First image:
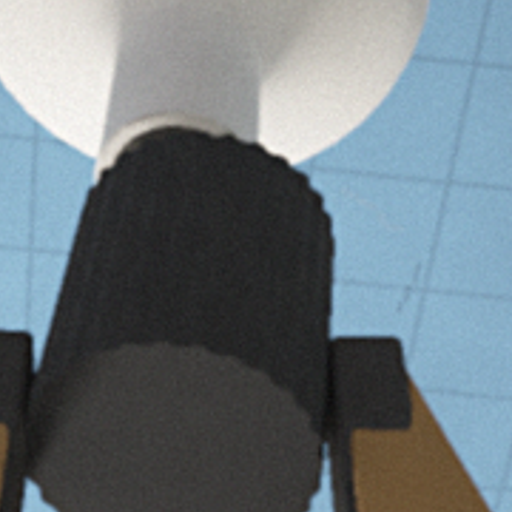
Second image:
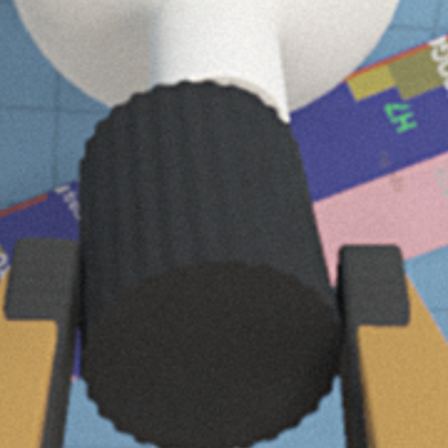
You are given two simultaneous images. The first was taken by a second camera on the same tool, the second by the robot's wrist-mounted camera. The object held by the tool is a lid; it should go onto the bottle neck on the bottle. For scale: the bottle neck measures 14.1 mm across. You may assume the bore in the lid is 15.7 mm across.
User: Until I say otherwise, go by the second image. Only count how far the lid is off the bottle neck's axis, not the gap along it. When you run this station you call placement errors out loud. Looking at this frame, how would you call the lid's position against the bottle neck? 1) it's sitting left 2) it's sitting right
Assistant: 1

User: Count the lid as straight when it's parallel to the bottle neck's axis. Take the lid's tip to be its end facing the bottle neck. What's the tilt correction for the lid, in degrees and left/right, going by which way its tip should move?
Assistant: 3° right

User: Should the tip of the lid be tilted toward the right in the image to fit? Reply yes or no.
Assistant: yes

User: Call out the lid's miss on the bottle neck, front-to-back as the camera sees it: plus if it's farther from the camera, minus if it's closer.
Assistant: -0.6 mm

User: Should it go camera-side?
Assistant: No.
